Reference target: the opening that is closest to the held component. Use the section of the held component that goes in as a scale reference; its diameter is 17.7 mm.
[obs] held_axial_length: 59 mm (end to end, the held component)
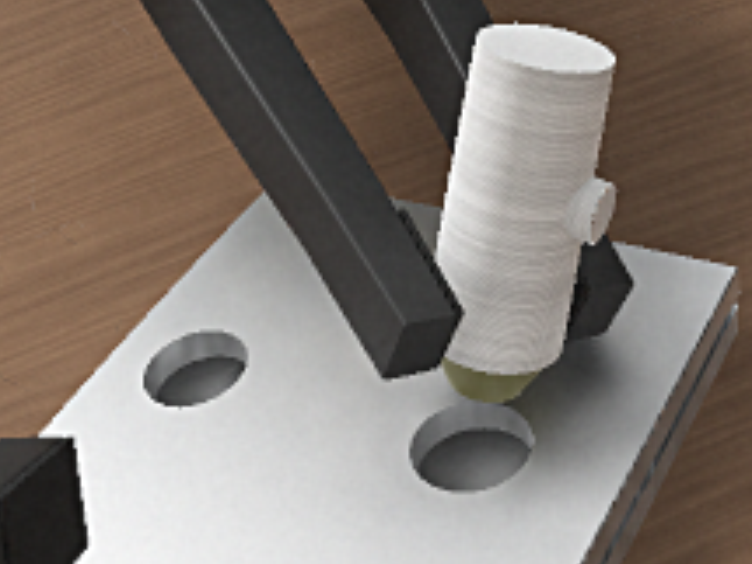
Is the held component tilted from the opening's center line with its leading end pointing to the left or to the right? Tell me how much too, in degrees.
17.0° left

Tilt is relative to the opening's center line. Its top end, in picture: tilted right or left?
right

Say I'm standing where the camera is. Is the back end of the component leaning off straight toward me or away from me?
Away

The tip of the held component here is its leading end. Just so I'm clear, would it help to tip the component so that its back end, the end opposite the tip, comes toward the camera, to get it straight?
Yes

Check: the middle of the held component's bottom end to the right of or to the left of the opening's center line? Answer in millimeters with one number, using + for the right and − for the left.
4

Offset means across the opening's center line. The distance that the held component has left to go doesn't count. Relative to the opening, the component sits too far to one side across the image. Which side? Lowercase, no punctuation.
right

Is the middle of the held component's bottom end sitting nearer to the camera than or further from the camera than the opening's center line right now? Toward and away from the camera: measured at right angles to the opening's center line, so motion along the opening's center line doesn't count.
Further

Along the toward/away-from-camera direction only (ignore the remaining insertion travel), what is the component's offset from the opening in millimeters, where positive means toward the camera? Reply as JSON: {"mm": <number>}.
{"mm": -12}
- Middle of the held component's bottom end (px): (484, 380)
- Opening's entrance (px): (470, 445)
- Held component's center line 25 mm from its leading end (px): (508, 249)
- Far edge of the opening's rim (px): (463, 402)
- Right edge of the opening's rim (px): (531, 433)
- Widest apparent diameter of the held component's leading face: 76 px
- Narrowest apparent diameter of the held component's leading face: 42 px
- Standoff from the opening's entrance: 2 mm
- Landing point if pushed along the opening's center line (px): (486, 390)
